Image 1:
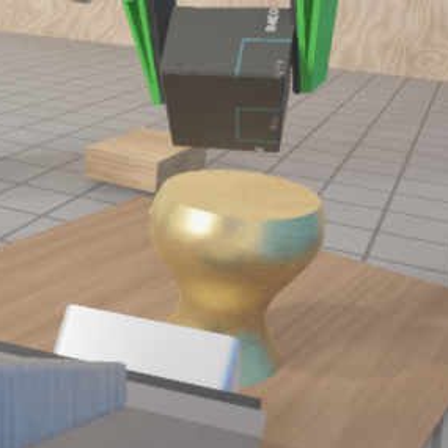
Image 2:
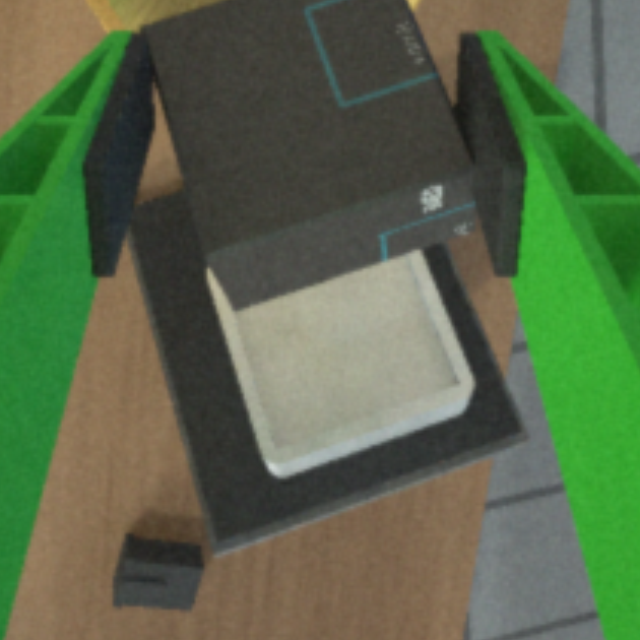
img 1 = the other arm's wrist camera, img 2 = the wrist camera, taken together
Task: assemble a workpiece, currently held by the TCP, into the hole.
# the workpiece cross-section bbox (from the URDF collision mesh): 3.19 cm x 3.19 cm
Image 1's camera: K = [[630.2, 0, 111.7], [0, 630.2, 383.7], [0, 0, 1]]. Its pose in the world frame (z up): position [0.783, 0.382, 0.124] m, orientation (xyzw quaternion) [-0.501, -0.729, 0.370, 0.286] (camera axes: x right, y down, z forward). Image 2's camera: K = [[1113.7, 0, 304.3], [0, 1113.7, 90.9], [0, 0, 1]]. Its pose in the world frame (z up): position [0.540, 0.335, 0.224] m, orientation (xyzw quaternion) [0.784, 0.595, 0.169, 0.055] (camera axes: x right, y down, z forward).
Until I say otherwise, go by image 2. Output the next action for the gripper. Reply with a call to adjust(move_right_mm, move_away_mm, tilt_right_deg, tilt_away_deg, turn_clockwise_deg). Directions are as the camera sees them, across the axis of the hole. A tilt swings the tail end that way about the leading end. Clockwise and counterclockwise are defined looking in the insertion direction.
adjust(0.7, -2.1, 3, 1, -1)

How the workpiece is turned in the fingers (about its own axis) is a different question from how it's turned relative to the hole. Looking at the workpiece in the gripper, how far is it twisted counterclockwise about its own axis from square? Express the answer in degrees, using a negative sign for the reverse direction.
18
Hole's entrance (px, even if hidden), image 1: x=159, y=348
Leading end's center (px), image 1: x=222, y=115
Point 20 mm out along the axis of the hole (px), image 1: x=179, y=275
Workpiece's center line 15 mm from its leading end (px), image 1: x=231, y=69
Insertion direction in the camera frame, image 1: [-0.26, 0.94, -0.20]
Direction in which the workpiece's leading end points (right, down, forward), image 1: [-0.21, 0.95, -0.21]
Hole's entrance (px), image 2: x=336, y=326
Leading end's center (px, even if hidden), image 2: x=317, y=163
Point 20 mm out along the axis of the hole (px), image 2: x=333, y=293
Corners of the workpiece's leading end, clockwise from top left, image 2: x=178, y=102, x=387, y=34, x=468, y=229, x=239, y=307
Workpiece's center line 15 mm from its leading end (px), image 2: x=305, y=114
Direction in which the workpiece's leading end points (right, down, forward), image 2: [0.10, 0.45, 0.89]
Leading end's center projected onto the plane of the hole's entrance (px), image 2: x=331, y=315
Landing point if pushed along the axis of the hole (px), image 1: x=159, y=350

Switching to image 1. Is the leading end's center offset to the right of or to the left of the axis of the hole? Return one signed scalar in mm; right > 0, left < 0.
0
